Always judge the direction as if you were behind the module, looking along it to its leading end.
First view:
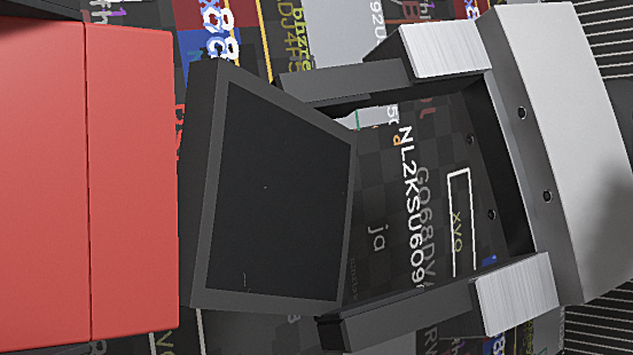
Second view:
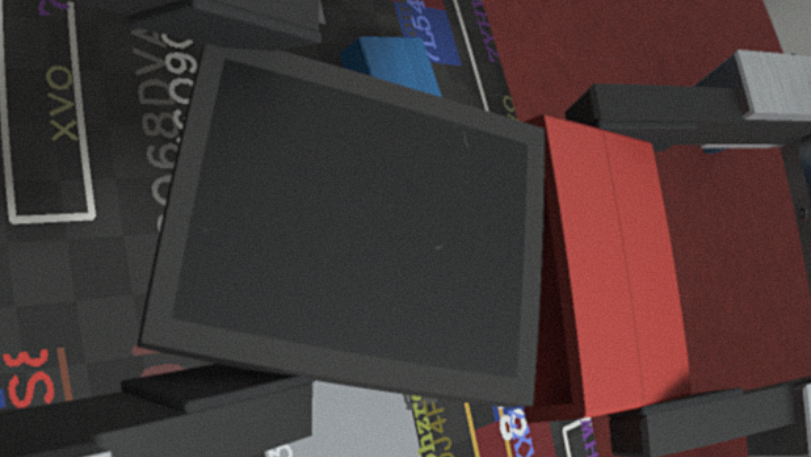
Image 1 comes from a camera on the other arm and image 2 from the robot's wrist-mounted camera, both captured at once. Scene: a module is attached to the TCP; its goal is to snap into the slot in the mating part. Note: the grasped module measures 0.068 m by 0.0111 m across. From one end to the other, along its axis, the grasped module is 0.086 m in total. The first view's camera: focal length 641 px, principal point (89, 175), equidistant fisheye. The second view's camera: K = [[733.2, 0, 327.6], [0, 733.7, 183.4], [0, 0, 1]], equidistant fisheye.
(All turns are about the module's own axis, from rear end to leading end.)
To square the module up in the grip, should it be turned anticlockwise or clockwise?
Clockwise

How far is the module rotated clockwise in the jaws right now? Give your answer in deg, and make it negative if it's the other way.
-17
